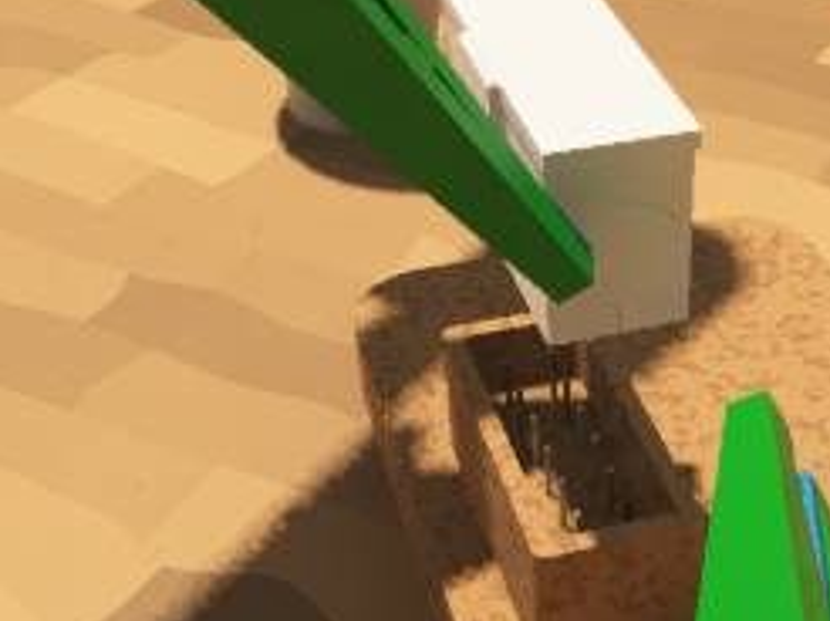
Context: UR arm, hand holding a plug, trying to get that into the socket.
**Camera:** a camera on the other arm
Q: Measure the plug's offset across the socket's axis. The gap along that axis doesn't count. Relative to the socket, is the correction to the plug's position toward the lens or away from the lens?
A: Away from the lens
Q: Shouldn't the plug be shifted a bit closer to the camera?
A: No
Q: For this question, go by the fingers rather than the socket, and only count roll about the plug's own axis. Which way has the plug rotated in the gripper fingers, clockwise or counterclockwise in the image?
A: Counterclockwise
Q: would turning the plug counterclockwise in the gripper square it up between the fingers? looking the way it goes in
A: no
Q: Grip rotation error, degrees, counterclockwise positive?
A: +17°
